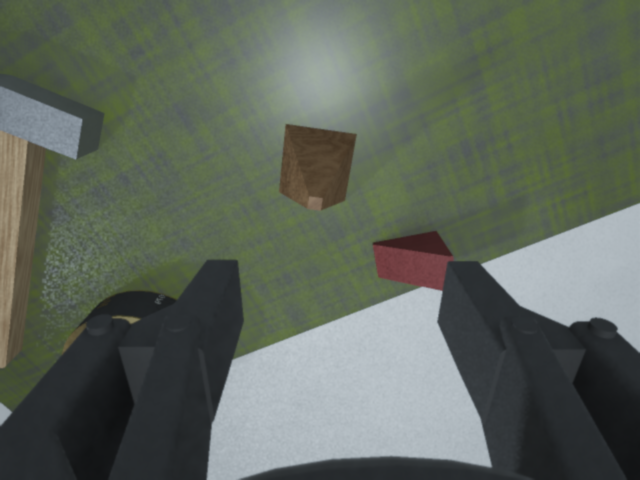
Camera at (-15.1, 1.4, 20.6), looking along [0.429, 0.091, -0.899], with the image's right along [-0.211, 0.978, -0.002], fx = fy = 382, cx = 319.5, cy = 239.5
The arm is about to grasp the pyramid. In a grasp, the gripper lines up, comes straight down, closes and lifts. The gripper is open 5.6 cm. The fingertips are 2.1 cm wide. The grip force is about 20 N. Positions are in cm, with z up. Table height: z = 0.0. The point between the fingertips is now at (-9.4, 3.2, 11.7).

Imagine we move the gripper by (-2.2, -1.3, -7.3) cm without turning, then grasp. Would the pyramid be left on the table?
Yes
